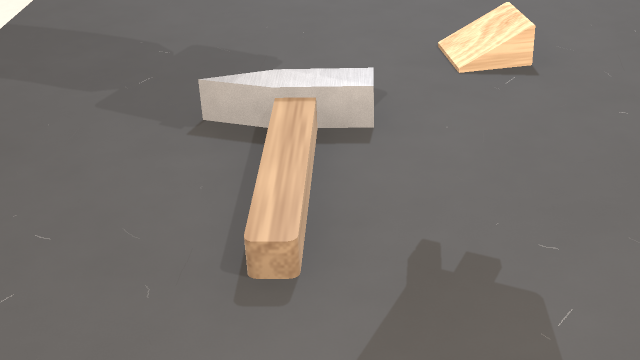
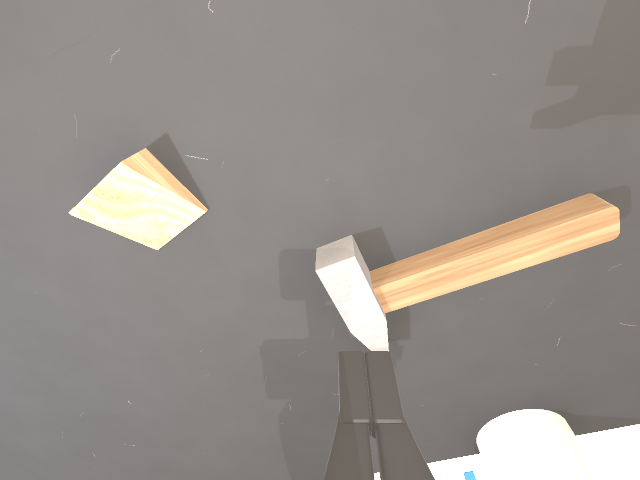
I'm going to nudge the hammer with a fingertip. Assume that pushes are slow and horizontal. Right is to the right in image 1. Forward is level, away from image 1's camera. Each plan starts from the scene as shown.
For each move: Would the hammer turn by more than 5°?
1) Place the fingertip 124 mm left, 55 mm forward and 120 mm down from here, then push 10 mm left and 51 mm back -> Yes
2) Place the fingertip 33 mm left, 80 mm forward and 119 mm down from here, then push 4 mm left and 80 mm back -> Yes
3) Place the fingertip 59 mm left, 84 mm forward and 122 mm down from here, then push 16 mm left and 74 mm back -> No
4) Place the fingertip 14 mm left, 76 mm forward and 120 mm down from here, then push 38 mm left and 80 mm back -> Yes
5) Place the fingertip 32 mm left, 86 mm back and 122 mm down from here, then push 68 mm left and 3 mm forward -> Yes
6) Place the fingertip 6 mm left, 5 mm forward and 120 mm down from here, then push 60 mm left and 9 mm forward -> No
